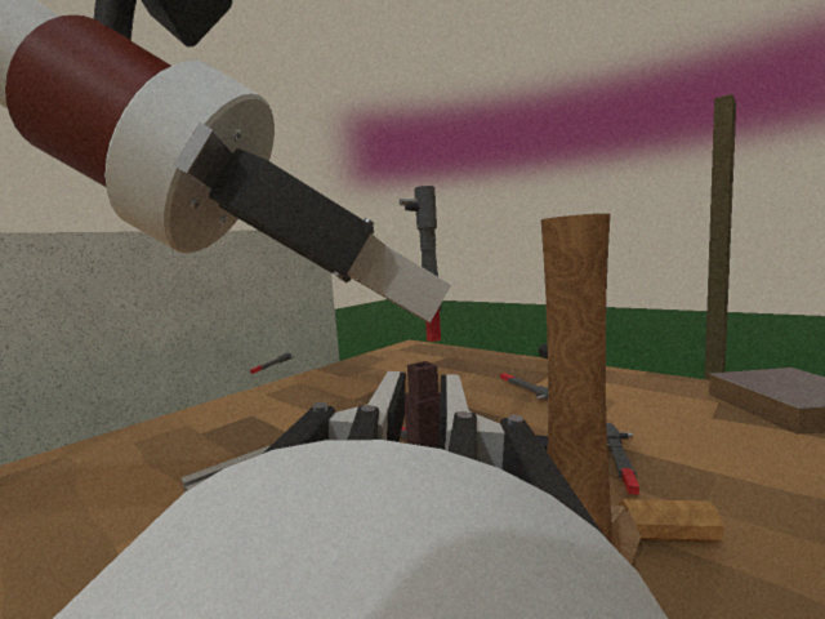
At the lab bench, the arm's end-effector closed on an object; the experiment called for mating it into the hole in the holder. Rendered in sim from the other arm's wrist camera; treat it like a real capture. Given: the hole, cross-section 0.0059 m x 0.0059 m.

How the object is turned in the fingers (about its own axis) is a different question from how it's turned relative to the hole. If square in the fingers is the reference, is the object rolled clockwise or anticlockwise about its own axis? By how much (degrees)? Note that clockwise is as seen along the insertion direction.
Can't tell exactly from this view: somewhere between 14° anticlockwise and 72° anticlockwise. I'd look again from closer, or from another side.
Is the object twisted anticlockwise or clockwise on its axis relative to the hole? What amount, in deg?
Hard to tell from this view: probably between 30° clockwise and 28° anticlockwise. A closer look or another angle would help.
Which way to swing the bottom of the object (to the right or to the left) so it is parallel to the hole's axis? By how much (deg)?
0°
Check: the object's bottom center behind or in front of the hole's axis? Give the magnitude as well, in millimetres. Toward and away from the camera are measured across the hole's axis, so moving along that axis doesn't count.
Unclear from this view: somewhere between 3.0 mm in front and 7.0 mm behind. I'd look again from closer, or from another side.
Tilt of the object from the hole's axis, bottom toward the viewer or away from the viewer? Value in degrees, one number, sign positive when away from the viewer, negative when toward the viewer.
-4
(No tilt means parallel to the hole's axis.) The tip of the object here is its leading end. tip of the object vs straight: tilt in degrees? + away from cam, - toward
-4°
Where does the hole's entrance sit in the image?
(421, 364)
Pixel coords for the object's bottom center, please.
(434, 340)
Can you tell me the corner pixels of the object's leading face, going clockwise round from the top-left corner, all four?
(426, 340), (435, 339), (441, 340), (432, 341)
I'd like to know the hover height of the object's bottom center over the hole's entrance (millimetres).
10.8 mm
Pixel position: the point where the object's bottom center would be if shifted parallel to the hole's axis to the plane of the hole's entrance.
(435, 361)
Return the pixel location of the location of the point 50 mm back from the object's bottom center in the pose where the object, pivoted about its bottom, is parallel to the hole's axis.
(428, 239)
